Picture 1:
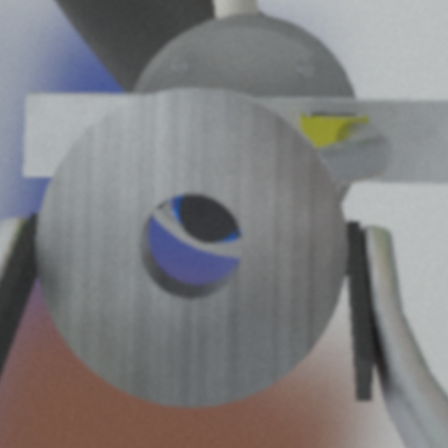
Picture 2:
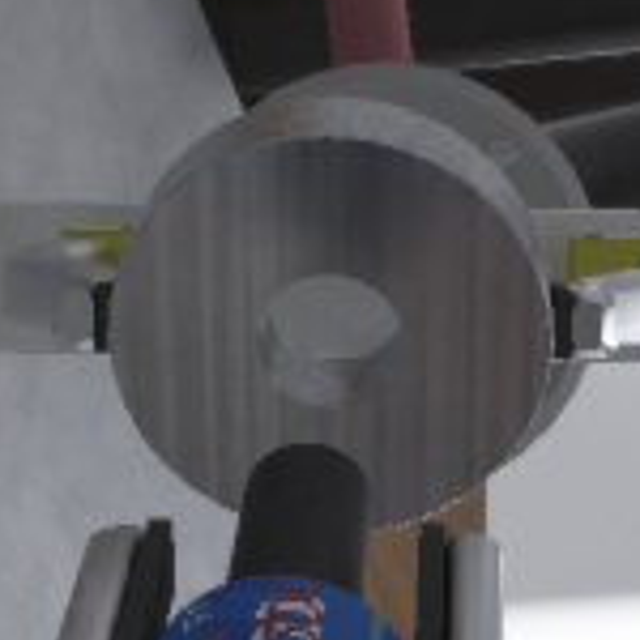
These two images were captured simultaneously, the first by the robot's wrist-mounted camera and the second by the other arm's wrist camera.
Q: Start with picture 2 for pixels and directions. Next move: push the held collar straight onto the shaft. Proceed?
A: Yes. It's lined up and straight, so guide it straight on.
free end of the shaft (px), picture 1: [209, 211]
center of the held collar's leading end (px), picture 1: [197, 234]
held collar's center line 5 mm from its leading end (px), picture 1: [194, 240]
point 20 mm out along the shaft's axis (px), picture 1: [200, 231]
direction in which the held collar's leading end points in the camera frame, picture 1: [0.02, 0.09, 1.00]
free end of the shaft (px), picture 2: [308, 499]
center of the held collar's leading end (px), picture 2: [330, 342]
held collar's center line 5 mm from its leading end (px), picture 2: [333, 317]
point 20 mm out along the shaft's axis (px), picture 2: [326, 376]
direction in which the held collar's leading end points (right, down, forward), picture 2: [-0.02, 0.34, -0.94]
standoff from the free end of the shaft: 25.3 mm
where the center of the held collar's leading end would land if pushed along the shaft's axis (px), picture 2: [308, 494]
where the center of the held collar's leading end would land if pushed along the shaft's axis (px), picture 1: [209, 208]

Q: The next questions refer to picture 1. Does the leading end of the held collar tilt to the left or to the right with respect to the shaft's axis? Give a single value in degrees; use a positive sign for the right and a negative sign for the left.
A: 0
